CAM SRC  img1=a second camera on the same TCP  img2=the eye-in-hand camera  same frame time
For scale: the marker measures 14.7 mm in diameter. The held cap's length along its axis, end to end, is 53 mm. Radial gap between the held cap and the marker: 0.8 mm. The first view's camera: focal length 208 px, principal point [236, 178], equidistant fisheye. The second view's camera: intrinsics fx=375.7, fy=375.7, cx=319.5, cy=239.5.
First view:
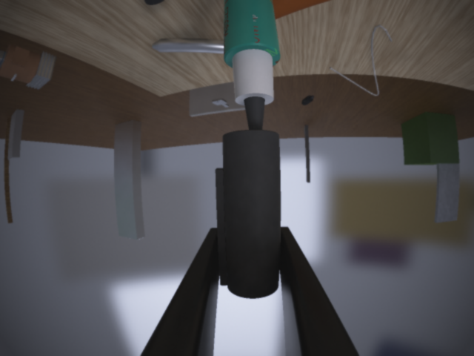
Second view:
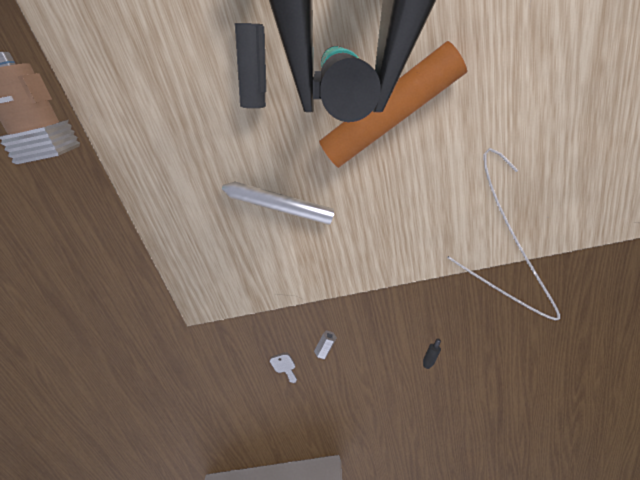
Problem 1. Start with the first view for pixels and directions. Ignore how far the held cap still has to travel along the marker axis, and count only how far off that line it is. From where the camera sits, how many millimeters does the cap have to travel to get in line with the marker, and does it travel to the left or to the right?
2 mm, to the right

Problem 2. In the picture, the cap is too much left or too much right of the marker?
Too much left
